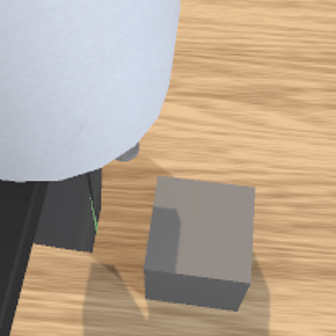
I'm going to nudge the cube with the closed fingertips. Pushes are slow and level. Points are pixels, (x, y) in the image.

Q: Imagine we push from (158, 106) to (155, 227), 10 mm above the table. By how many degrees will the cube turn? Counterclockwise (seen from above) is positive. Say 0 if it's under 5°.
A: 44
